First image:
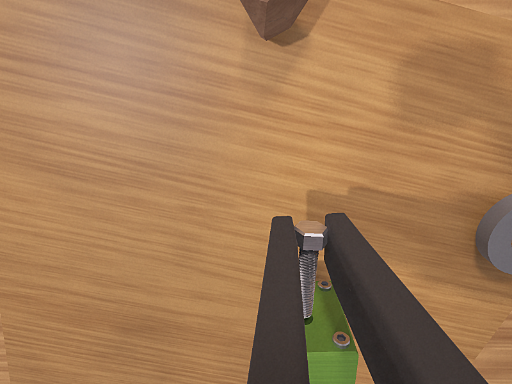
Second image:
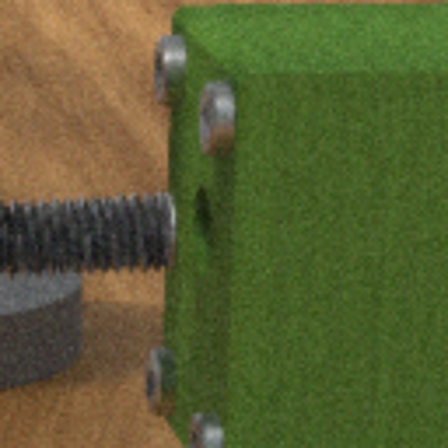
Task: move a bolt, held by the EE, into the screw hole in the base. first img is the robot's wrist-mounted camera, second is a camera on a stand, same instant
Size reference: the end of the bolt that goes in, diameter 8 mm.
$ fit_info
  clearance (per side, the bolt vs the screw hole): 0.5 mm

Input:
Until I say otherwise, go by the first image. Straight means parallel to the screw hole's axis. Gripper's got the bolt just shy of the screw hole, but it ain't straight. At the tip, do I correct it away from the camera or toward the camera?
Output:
Away

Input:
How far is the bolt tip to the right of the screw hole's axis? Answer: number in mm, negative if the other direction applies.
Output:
0

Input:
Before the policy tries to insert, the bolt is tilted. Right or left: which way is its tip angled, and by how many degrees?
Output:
Left, 3 degrees

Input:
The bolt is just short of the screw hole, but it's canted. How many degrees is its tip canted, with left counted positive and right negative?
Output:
+3°

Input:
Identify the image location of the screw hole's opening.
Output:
(302, 317)

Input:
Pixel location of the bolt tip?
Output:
(303, 312)

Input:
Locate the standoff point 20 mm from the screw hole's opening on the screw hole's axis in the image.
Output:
(303, 280)

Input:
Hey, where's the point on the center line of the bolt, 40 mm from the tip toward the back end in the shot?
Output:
(310, 231)

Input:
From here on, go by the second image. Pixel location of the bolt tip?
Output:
(172, 231)

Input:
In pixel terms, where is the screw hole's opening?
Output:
(202, 231)

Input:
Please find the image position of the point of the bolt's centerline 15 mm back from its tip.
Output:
(17, 238)

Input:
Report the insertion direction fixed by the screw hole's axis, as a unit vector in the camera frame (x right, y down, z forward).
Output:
[0.98, -0.04, 0.18]

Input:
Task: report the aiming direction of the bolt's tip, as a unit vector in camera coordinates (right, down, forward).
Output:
[0.99, -0.06, 0.11]

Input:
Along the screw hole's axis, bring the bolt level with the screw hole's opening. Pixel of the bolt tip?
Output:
(202, 231)

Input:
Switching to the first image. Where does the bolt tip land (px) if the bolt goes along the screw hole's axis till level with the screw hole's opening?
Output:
(302, 317)
